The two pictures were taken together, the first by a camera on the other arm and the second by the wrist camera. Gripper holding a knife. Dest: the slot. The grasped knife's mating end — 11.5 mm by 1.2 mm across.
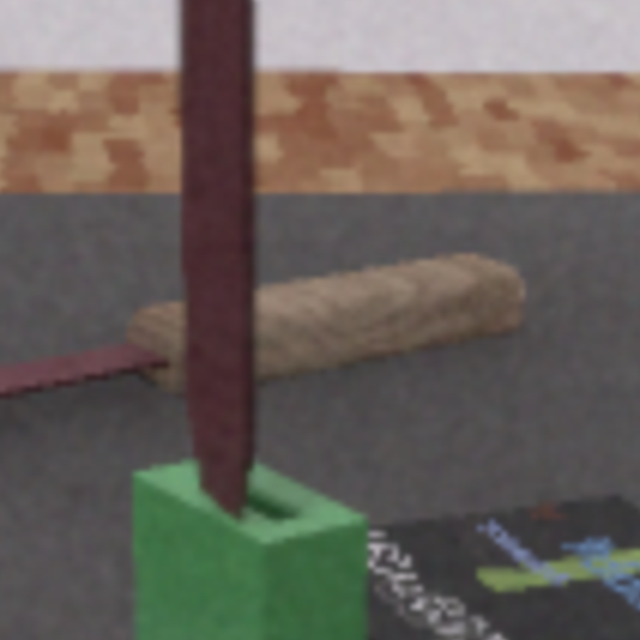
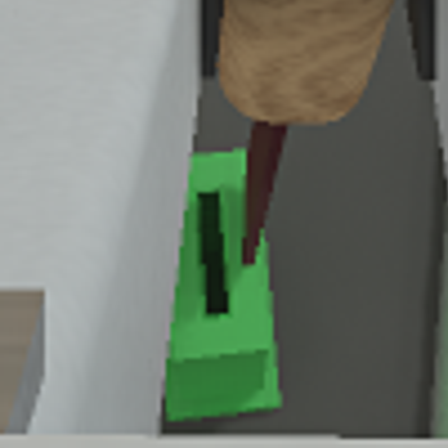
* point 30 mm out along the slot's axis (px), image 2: (210, 200)
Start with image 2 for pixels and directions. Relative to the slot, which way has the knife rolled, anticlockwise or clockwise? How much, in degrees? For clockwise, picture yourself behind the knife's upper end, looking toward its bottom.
7° clockwise
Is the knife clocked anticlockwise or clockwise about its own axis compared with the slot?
clockwise
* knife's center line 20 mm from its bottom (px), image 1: (218, 284)
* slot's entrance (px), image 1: (247, 495)
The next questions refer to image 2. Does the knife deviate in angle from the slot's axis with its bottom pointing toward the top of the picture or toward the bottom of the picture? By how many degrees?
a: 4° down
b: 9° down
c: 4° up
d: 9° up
a
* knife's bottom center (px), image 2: (245, 230)
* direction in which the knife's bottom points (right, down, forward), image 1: [-0.02, 0.89, 0.46]
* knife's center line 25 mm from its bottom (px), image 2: (259, 166)
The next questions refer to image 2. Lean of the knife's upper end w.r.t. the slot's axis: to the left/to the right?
right
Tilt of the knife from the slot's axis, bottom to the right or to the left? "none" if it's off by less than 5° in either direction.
none
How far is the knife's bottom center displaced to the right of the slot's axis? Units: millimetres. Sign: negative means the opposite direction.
3.7
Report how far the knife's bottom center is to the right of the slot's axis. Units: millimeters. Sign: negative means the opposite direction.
3.7
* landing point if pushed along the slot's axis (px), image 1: (221, 509)
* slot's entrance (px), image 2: (213, 251)
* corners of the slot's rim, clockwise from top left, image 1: (195, 477), (220, 472), (301, 514), (277, 520)
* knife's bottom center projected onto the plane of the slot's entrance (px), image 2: (245, 230)
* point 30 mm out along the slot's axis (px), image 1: (248, 152)
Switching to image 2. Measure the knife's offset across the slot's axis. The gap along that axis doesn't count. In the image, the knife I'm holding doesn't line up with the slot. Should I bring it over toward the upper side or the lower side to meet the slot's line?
lower
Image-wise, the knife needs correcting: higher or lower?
Lower
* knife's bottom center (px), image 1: (221, 505)
